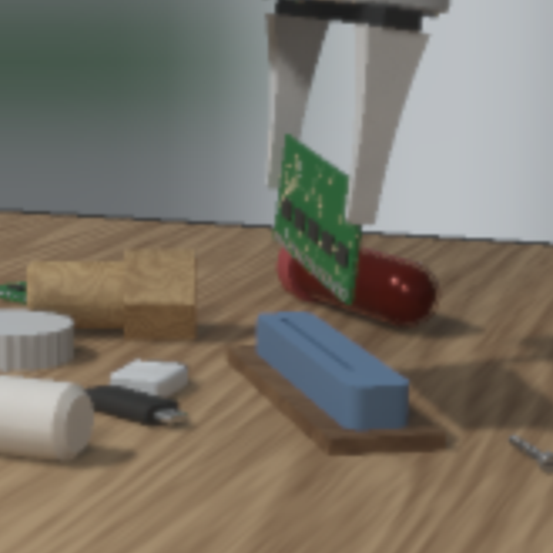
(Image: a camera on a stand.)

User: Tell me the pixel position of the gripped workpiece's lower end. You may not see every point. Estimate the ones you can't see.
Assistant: x=310, y=270
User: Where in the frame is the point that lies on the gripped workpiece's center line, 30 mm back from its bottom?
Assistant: x=322, y=174
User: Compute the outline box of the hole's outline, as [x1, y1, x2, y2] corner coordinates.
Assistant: [280, 319, 355, 369]
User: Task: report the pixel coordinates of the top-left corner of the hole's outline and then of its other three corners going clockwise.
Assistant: x=280, y=319, x=287, y=319, x=355, y=369, x=347, y=369
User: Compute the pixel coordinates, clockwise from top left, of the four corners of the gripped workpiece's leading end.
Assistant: x=274, y=239, x=278, y=240, x=350, y=303, x=345, y=303
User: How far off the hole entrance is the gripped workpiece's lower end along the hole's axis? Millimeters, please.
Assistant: 24 mm
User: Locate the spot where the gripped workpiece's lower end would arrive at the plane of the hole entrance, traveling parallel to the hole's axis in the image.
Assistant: x=308, y=347
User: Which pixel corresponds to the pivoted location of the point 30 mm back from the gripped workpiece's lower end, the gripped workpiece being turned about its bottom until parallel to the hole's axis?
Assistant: x=312, y=172
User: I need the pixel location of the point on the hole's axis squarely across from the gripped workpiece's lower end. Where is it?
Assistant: x=317, y=266
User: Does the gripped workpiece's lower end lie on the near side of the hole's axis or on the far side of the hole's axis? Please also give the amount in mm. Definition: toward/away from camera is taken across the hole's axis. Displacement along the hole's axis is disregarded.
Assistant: Unclear from this view: somewhere between 22 mm to the near side and 1 mm to the near side. A closer look or another angle would help.
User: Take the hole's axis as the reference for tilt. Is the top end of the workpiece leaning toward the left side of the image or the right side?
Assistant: Right side
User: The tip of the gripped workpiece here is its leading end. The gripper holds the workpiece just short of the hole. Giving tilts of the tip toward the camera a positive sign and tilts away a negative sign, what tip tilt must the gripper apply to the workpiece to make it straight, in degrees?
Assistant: +4.0°
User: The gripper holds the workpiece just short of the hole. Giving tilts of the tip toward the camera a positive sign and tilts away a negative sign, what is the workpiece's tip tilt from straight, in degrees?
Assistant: -4.0°
